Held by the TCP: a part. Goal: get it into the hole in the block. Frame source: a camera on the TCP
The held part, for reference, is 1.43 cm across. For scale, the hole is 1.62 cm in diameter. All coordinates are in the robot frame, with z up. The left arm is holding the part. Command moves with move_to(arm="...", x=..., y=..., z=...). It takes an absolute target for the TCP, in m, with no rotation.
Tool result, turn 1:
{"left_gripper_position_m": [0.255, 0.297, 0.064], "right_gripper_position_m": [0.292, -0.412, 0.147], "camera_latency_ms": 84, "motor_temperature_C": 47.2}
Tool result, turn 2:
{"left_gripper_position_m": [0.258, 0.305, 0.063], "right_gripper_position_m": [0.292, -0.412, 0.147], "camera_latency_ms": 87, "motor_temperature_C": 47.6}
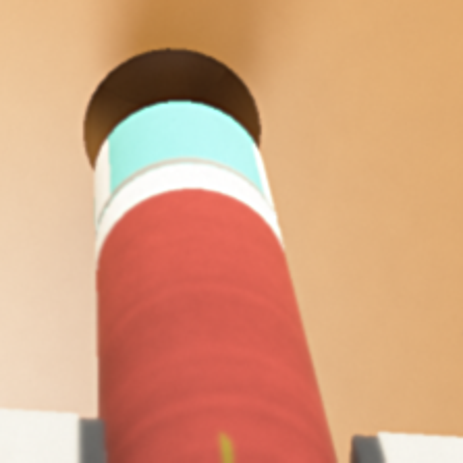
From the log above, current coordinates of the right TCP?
[0.292, -0.412, 0.147]
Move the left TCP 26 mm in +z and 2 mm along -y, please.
move_to(arm="left", x=0.258, y=0.303, z=0.089)
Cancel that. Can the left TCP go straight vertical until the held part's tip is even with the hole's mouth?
move_to(arm="left", x=0.258, y=0.305, z=0.055)
